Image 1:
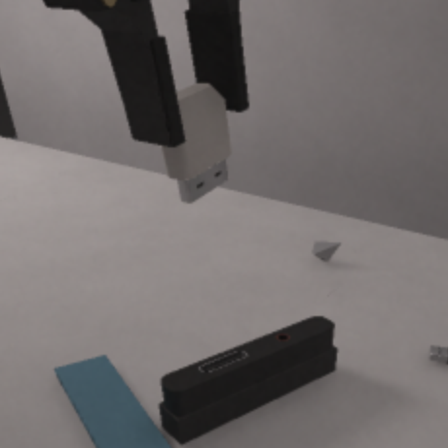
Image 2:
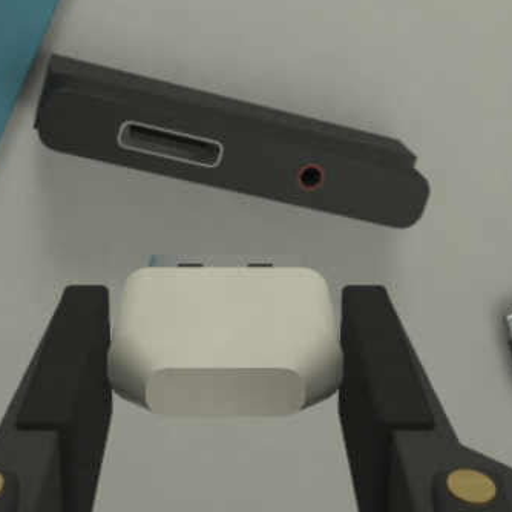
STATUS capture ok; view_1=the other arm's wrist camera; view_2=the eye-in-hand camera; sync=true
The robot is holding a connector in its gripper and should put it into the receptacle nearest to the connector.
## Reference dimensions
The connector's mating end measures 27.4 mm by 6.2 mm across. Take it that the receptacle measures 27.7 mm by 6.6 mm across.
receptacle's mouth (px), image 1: [223, 361]
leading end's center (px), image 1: [205, 189]
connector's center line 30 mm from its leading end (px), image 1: [191, 111]
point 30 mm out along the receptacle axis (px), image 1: [220, 309]
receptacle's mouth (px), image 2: [170, 144]
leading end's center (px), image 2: [225, 269]
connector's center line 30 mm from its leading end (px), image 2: [225, 365]
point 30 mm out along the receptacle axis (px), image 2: [183, 185]
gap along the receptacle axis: 84 mm
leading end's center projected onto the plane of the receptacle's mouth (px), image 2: [175, 124]
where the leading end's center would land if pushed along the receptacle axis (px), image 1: [216, 356]

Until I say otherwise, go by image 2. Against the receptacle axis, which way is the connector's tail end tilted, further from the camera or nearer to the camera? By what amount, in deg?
nearer, 3°

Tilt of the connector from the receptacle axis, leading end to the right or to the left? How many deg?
right, 9°

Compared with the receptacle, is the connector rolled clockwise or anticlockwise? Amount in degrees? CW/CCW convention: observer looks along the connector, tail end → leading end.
anticlockwise, 17°

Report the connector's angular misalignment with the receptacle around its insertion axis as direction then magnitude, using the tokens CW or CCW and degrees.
CCW 17

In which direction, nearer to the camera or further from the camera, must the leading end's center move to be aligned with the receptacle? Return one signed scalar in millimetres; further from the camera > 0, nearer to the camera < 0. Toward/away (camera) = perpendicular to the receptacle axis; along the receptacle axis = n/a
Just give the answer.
5

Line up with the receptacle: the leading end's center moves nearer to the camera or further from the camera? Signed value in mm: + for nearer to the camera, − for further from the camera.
-5

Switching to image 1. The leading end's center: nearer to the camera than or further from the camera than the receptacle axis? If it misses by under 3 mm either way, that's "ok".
further

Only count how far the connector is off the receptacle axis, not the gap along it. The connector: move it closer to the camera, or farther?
Closer
